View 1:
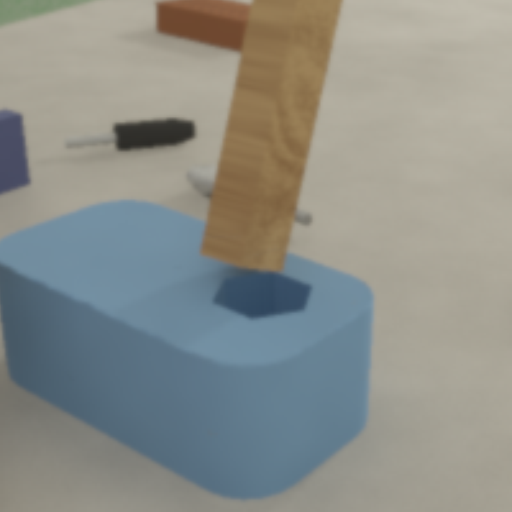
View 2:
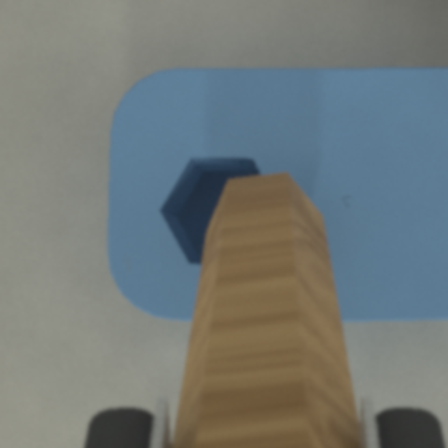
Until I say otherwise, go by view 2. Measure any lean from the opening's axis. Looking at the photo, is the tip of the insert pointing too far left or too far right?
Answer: It's pointing too far left.
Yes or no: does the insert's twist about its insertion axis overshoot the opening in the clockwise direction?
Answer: No
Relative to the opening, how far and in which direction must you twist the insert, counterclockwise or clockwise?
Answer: Twist it 8° clockwise.
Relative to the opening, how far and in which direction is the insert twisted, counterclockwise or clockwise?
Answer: It's twisted 8° counterclockwise.
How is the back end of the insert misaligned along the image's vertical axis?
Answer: Tilted down
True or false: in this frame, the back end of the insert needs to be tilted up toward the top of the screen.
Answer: True
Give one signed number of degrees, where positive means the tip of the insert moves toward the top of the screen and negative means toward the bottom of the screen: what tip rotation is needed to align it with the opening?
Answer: -21
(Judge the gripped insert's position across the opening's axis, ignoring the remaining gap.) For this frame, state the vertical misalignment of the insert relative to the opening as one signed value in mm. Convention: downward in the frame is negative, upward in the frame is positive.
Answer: -2 mm
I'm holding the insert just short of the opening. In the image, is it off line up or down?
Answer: down
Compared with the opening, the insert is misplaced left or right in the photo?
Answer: Right
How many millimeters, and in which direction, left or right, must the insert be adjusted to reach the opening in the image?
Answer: 7 mm, left
